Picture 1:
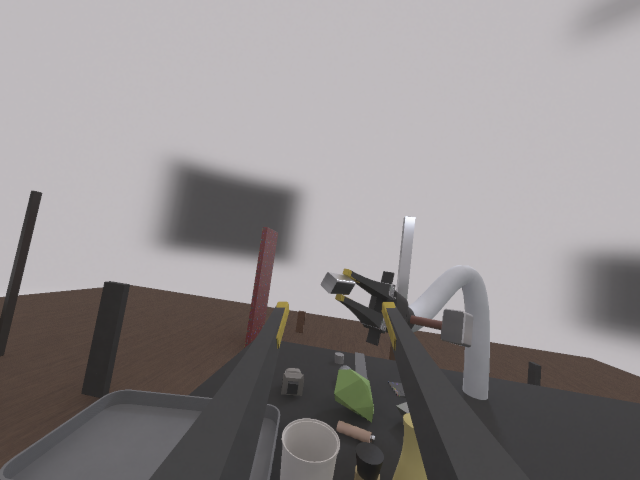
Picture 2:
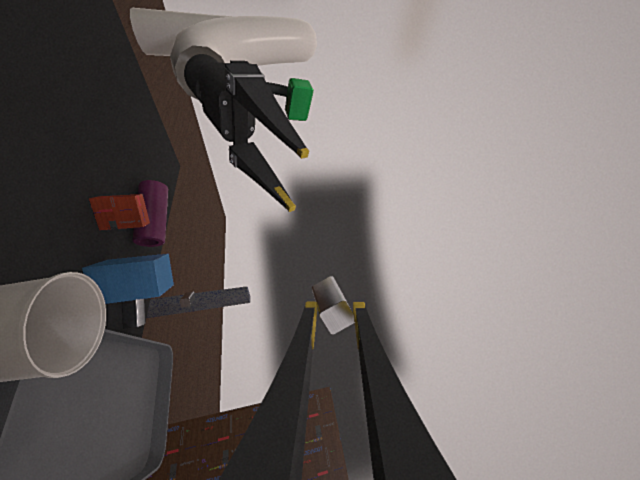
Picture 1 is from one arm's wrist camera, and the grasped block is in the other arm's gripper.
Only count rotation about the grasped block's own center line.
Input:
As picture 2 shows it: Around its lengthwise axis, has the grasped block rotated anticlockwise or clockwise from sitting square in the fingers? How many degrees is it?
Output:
Anticlockwise, 25.6°
